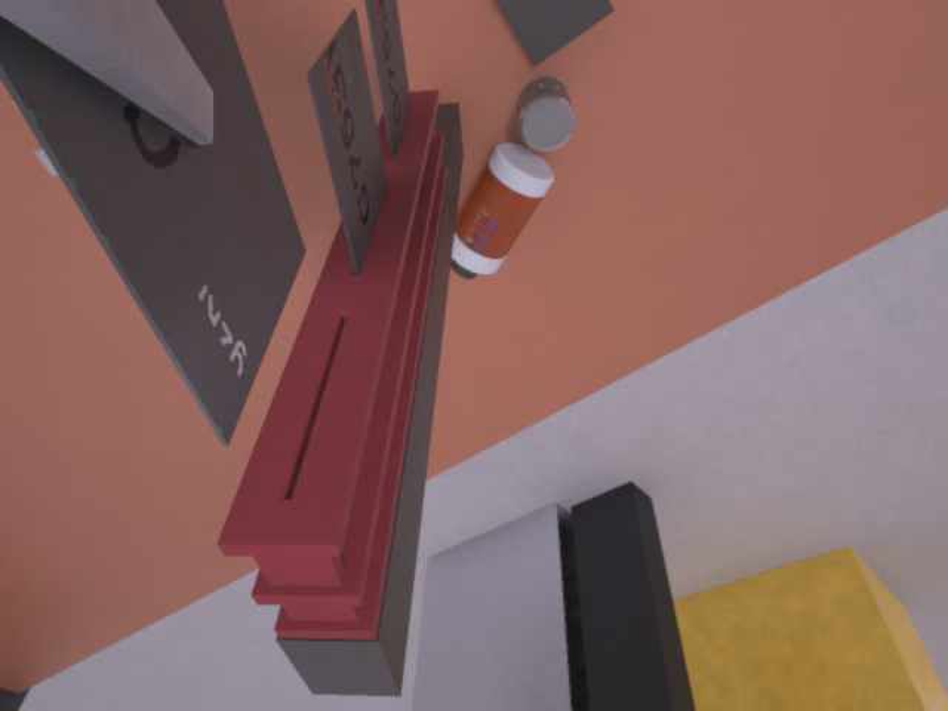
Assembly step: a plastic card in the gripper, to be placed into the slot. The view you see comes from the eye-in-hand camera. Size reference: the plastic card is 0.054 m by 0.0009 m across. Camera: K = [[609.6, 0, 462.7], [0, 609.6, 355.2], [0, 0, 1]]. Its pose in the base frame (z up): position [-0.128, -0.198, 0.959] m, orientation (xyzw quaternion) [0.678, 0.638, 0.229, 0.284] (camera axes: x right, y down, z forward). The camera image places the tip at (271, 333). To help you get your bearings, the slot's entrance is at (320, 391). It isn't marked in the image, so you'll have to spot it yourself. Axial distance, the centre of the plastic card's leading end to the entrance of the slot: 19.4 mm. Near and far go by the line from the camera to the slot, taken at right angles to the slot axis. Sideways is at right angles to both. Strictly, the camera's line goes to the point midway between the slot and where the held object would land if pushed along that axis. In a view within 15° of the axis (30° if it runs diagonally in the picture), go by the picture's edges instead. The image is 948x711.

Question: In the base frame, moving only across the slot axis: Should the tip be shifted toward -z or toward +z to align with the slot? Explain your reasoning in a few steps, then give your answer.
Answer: Move to the right ≈ 5.0 mm, along [0.00, 0.89, -0.46]
Move further from the camera ≈ 1.0 mm, along [0.00, -0.46, -0.89]
z: 5.0 × -0.46 + 1.0 × -0.89 = -3.2 mm
Final answer: -z
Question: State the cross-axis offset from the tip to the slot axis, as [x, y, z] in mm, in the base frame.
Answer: [0.0, 4.0, -3.2]
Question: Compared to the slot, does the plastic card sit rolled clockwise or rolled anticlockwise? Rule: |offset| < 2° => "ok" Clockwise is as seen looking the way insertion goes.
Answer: ok
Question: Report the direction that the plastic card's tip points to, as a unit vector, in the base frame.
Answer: [1.00, 0.01, -0.03]
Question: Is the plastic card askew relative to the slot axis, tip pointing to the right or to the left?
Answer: right
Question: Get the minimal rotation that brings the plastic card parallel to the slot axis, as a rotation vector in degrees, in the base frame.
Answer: [0, -2, -1]
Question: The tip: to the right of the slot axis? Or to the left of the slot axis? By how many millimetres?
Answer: 5.0 mm left
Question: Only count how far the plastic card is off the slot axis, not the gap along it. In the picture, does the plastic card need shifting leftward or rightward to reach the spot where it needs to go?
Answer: It needs shifting rightward.
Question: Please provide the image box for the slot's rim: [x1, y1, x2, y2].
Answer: [284, 315, 346, 493]
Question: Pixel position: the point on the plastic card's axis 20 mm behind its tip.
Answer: (234, 246)
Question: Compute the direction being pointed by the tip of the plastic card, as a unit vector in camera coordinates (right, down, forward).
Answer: [0.10, 0.71, 0.69]
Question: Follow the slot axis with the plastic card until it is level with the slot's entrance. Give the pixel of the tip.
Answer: (298, 402)
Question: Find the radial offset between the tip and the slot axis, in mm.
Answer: 5.1
